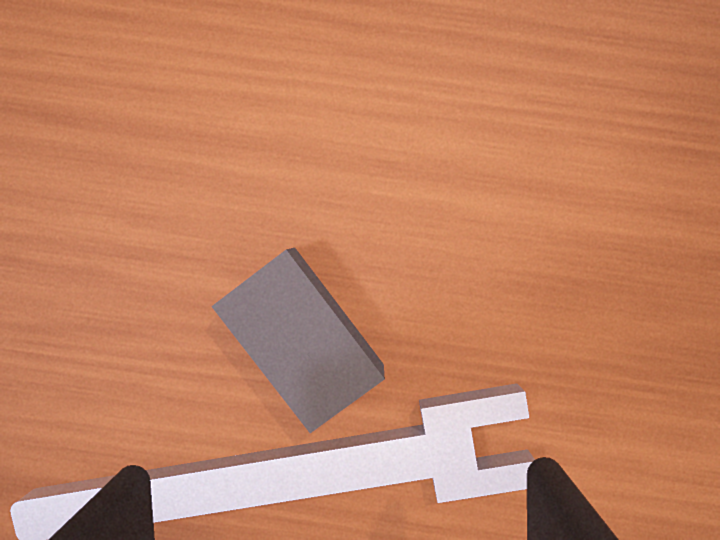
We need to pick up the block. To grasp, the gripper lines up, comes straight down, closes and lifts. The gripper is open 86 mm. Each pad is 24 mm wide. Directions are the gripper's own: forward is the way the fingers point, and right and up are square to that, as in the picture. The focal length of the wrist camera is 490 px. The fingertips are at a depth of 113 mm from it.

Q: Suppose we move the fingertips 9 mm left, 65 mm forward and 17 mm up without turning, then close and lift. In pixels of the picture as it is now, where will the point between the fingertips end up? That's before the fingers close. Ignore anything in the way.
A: (323, 361)

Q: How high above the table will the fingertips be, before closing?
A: 11 mm

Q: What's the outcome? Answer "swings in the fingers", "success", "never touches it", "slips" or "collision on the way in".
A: success
